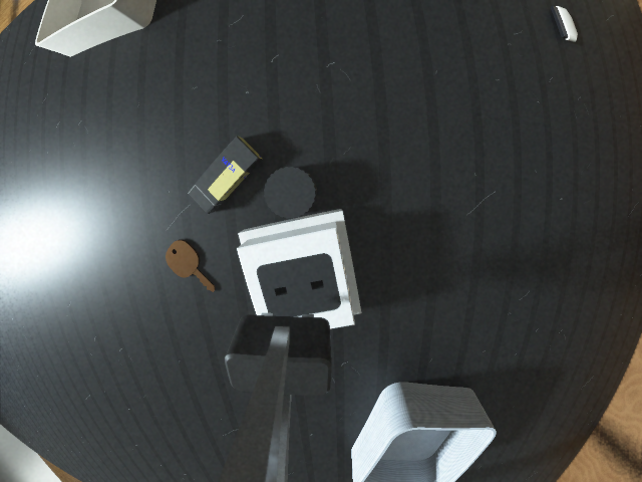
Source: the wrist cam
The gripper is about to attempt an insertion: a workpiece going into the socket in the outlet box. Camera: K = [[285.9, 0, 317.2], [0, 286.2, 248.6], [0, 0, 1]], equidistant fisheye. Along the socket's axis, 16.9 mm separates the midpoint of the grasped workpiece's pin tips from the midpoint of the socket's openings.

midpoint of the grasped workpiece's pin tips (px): (287, 316)
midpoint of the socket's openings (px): (298, 288)
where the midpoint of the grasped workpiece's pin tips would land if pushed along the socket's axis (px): (291, 303)

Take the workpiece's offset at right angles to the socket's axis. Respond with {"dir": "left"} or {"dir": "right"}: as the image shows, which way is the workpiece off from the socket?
{"dir": "left"}

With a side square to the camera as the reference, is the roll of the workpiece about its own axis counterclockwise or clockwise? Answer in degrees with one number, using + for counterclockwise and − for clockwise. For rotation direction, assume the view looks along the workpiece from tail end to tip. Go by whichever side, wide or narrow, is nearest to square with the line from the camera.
10

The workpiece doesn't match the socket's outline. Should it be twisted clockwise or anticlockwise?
anticlockwise

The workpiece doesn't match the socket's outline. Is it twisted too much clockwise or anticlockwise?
clockwise

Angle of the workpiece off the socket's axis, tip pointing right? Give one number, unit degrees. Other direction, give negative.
-4

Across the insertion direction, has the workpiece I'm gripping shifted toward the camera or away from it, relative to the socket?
It has shifted away from the camera.

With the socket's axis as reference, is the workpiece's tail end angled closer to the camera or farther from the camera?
farther
